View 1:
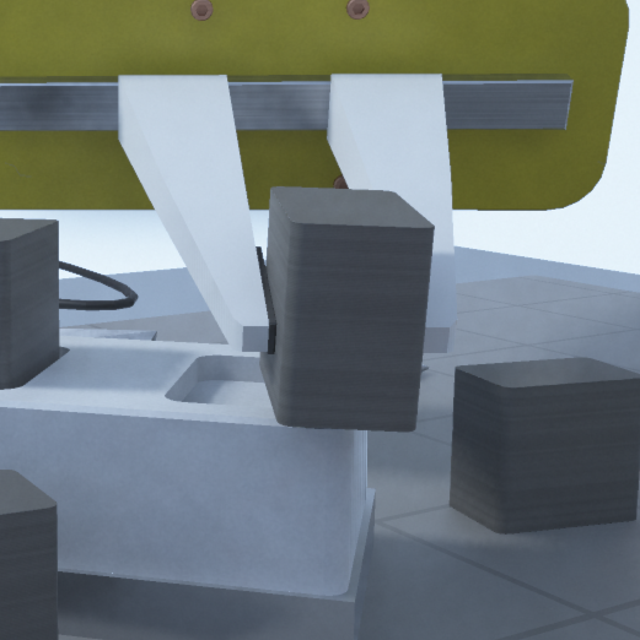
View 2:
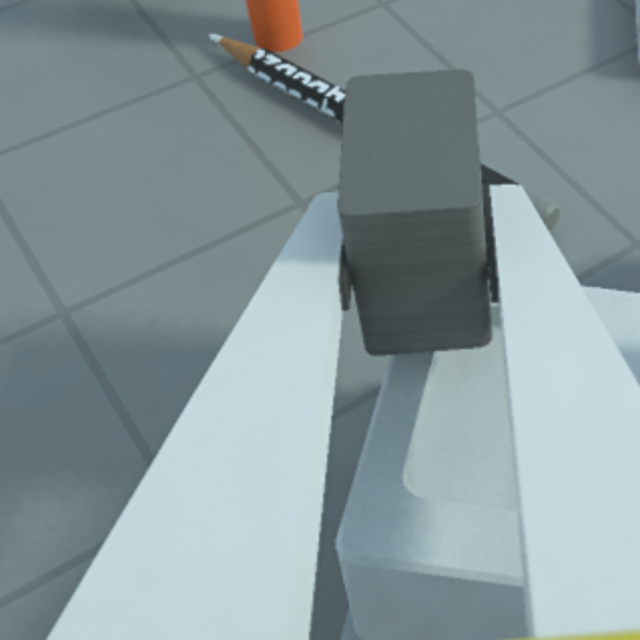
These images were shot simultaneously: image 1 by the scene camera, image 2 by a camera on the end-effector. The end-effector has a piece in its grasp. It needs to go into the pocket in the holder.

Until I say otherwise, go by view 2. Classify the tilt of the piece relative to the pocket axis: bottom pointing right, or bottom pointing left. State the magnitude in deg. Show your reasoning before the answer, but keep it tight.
Bottom at [427, 277]
30 mm back along its center line: [410, 138]
If it were straight, that would be at [417, 146]
The difference has a component of 7.5 px left
At about 6.74 px/mm, that's 7.5 / 6.74 = 1.1 mm
Its back end leans asin(1.1 / 30) = 2° that way, so its bottom points right
=> 2° right

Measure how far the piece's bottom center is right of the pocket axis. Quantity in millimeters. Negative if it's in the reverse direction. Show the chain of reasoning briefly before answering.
Bottom at [427, 277], pocket at [500, 400]
Gap along the axis ≈ 3.3 mm
Pushed straight in, it lands at [428, 289]
Its miss has a component of 65.8 px left
Scale that way ≈ 6.14 px/mm
Offset = 65.8 / 6.14 = 10.7 mm
=> -10.7

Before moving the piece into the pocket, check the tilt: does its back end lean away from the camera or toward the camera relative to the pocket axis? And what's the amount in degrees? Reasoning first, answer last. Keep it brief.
If it were straight, the piece would be seen about 41° from end-on
It's seen about 45° from end-on
Its back end leans 45 - 41 = 4° away from the camera, so its bottom points toward the camera
=> 4° away

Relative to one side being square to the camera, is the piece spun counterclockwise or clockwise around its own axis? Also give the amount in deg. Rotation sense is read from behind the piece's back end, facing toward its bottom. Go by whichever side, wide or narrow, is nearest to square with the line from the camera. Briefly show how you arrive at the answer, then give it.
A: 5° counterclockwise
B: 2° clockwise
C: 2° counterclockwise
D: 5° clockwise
Across its bottom, its midline runs from [367, 281] to [488, 272]
Square to the camera, that would run from [367, 285] to [487, 269]
So it's rolled about 5° clockwise
=> D

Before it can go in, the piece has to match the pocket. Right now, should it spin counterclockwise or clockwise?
clockwise

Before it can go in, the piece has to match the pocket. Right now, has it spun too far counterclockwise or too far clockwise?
counterclockwise

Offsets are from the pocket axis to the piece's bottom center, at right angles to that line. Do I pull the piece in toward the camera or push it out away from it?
Pull it in toward the camera, 23.5 mm.
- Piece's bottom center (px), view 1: [332, 394]
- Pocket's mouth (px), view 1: [249, 379]
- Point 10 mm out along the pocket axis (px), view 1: [250, 323]
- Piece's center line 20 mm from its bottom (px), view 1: [341, 271]
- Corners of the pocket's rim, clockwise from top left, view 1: [200, 354], [329, 361], [309, 410], [159, 400]
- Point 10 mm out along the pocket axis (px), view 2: [499, 362]
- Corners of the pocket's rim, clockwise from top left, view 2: [447, 300], [590, 317], [561, 516], [396, 494]
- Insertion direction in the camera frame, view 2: [-0.04, 0.69, 0.72]
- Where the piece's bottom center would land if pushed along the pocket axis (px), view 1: [331, 414]

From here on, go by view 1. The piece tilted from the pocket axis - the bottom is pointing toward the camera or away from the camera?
Away
